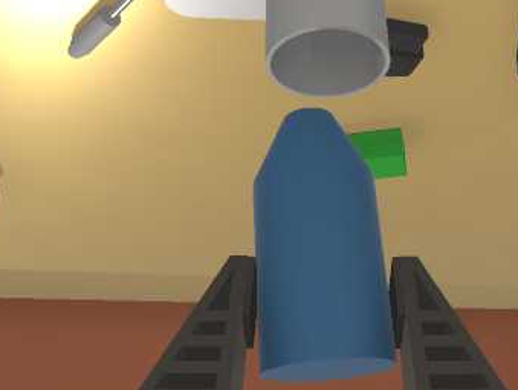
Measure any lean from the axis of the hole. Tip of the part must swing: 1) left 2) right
2
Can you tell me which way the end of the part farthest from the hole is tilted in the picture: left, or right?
Right
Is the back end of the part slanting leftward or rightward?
It slants rightward.
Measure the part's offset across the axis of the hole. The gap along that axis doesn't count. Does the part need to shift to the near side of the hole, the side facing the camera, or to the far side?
near
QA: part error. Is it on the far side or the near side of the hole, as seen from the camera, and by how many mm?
Far side, 2.2 mm
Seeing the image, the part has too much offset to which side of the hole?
The left
